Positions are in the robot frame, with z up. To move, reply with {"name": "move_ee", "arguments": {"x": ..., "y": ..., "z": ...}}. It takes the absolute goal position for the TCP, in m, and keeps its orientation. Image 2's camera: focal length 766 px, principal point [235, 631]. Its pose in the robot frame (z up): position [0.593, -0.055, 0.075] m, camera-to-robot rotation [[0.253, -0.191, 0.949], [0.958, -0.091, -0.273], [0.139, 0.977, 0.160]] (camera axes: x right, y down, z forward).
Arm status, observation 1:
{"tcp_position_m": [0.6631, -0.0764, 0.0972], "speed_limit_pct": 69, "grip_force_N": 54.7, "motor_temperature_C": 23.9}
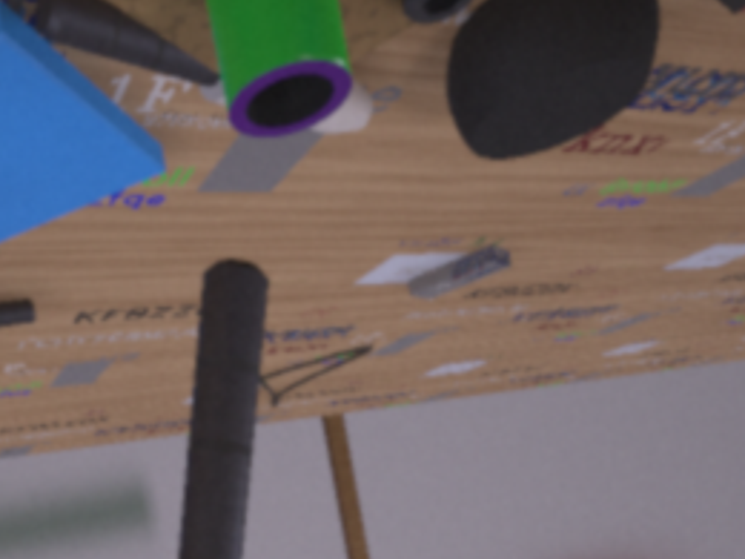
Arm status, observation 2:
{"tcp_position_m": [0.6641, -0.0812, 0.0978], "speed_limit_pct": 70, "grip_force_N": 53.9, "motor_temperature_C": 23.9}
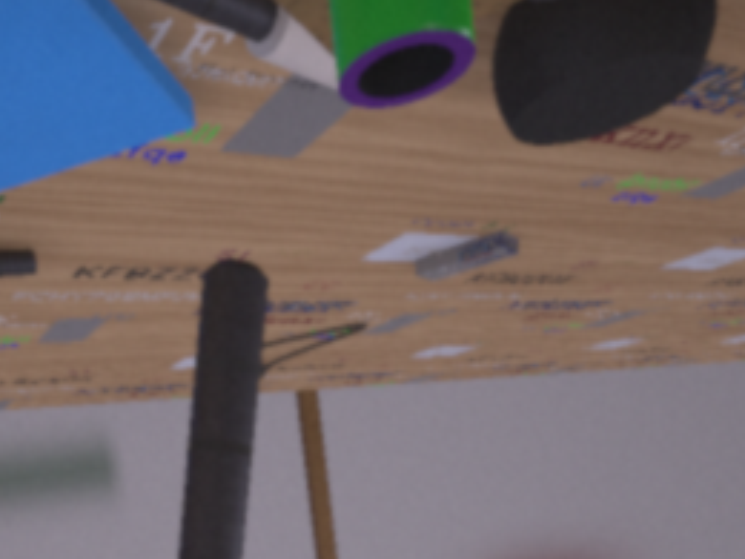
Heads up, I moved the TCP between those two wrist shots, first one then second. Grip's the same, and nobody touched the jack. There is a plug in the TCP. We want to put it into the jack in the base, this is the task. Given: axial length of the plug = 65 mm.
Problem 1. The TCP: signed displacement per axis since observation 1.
[0.0010, -0.0048, 0.0006]
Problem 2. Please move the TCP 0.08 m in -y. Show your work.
Now at [0.6641, -0.0812, 0.0978]
Move by [0.0000, -0.0800, 0.0000]
x: 0.6641 + 0.0000 = 0.6641
y: -0.0812 - 0.0800 = -0.1612
z: 0.0978 + 0.0000 = 0.0978
Answer: {"name": "move_ee", "arguments": {"x": 0.6641, "y": -0.1612, "z": 0.0978}}
